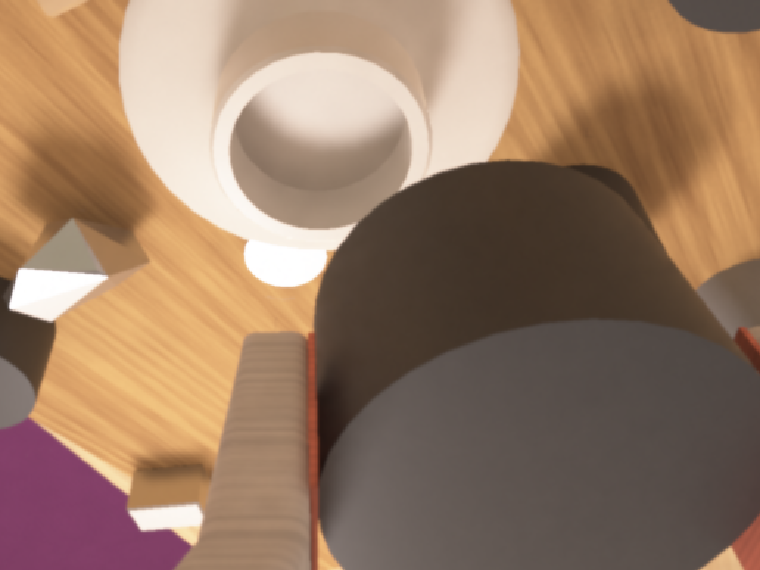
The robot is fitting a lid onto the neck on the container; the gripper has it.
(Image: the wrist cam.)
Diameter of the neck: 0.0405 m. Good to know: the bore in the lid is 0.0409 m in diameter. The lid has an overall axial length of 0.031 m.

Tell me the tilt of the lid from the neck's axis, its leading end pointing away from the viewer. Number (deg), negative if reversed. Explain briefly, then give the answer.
If it were straight, the lid would be seen about 47° from end-on
It's seen about 38° from end-on
Its back end leans 47 - 38 = 9° toward the viewer, so its leading end points away from the viewer
Answer: 9
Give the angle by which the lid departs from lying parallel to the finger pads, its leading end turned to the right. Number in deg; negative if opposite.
0
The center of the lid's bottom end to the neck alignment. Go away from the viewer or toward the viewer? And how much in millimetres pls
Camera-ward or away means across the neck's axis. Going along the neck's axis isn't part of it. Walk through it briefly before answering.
Leading end at (481, 318), neck at (320, 157)
Gap along the axis ≈ 48.3 mm
Pushed straight on, it lands at (435, 120)
Its miss has a component of 16.7 px toward the viewer
Scale that way ≈ 4.96 px/mm
Offset = 16.7 / 4.96 = 3.4 mm
Answer: 3.4 mm away
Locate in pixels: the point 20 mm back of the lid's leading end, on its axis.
(517, 426)
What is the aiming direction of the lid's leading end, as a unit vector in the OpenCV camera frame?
[0.00, -0.63, 0.78]
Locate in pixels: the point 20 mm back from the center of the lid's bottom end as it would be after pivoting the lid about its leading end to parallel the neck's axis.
(511, 446)
